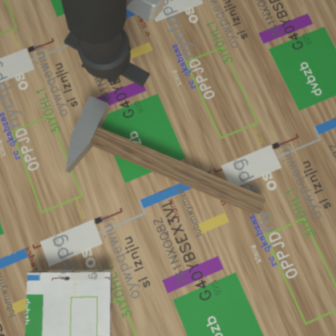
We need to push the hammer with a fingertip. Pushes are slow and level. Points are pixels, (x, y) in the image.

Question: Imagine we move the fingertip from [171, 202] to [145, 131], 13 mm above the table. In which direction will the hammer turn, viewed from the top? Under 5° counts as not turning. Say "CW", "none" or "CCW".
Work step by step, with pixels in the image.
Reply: In the image, it goes mostly up.
The center of mass is at [98, 135].
The push's line passes right of the center of mass.
Pushing up, right of the center of mass, turns it counterclockwise.
Answer: CCW
